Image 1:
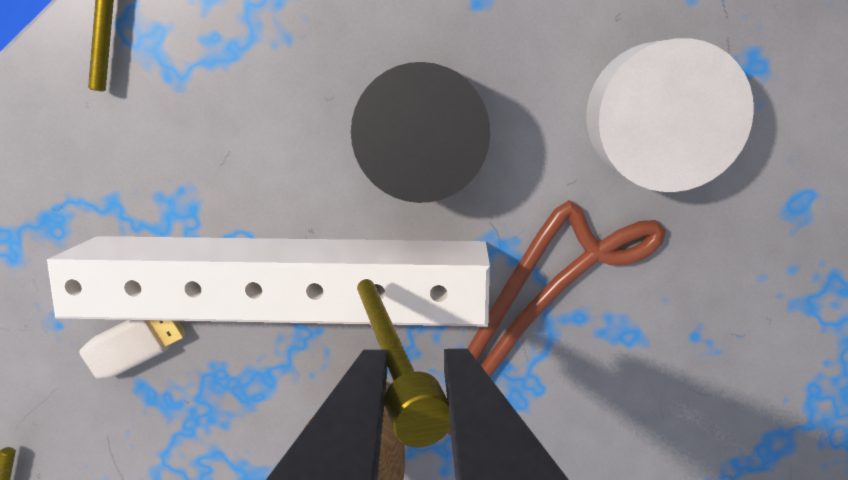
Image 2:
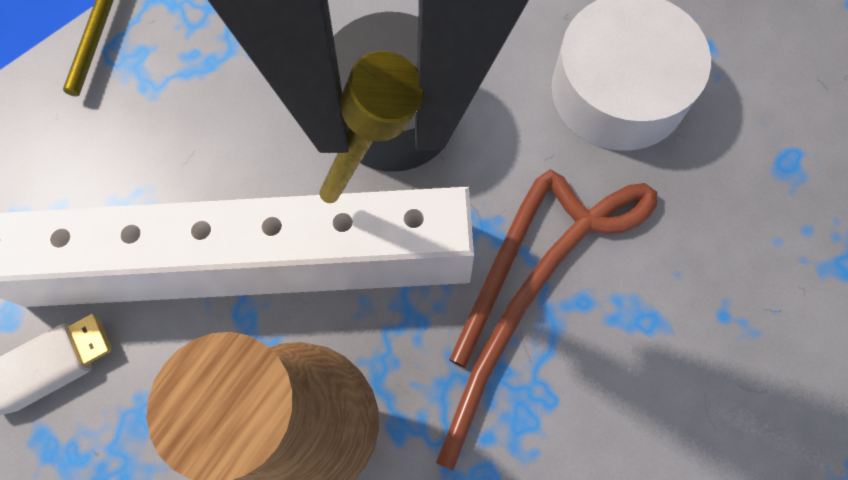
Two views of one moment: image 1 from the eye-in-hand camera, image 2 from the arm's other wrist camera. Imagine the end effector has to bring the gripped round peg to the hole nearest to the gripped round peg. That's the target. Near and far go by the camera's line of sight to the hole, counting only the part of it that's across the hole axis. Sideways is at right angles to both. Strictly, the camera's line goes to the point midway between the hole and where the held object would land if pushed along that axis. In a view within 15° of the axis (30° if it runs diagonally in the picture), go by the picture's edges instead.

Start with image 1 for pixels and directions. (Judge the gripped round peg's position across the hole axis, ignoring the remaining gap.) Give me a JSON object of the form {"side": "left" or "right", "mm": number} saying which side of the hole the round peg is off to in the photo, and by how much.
{"side": "left", "mm": 4}

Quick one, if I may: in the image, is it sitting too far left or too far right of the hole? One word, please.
left

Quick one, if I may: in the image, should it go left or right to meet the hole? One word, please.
right

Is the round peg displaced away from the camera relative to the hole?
No

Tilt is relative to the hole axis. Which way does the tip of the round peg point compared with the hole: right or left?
Left
